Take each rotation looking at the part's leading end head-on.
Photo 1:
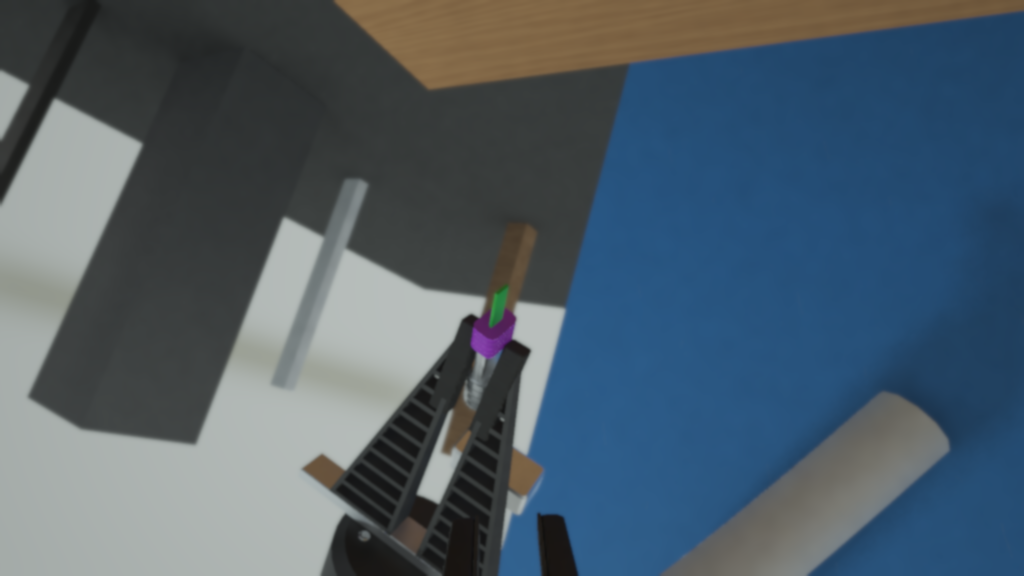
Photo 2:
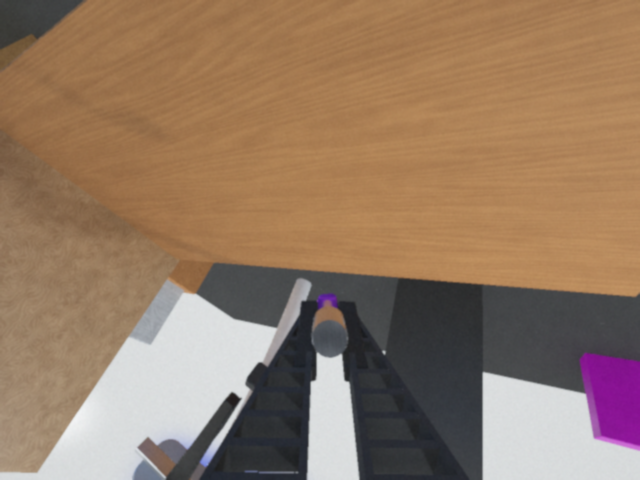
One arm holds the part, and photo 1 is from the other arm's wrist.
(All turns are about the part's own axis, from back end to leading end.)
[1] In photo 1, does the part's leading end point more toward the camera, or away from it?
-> toward

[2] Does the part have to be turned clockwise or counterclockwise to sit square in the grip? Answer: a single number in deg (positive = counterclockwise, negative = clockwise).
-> 7

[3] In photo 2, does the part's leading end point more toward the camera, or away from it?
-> away
